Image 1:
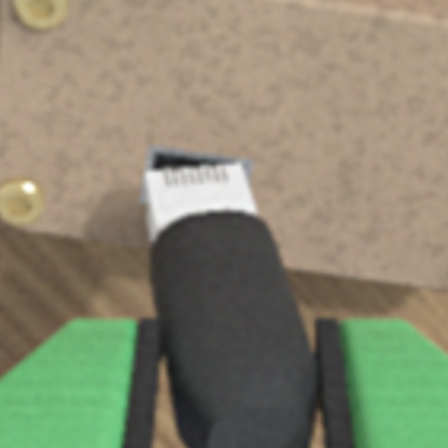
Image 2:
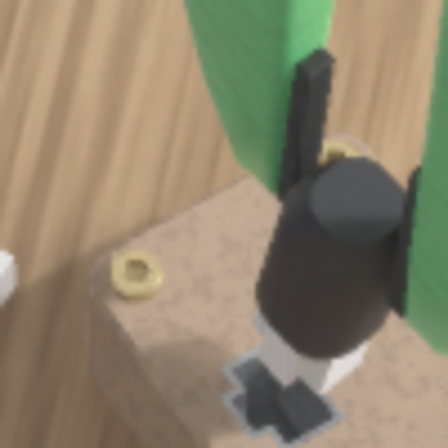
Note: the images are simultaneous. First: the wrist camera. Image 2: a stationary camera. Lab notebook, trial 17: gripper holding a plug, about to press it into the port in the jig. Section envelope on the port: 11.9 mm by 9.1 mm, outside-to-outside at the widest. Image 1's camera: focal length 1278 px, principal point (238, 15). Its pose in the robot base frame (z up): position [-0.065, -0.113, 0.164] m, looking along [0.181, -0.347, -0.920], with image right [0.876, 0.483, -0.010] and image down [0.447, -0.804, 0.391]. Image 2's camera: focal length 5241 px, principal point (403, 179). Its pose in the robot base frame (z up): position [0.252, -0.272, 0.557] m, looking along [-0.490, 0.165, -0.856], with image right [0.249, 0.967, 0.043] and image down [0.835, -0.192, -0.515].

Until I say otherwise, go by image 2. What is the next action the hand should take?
Swing the plug's back end 6° to the left and 8° further from the camera, pivoting on its tip. Turn it 9° clockwise, as seen from its back end. Move the plug 2.3 mm to the left and 2.4 mm nearer to the camera. Then slide it straight in.
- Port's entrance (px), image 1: (196, 181)
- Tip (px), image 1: (193, 190)
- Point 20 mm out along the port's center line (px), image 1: (189, 270)
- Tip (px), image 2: (306, 344)
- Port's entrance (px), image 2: (283, 393)
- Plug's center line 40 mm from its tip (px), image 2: (353, 216)
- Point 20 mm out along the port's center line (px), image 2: (287, 308)
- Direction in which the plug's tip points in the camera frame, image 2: [-0.14, 0.38, 0.91]
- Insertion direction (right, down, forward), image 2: [-0.04, 0.51, 0.86]
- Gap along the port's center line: 7.7 mm
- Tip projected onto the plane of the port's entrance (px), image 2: (304, 376)
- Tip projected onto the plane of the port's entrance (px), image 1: (196, 159)
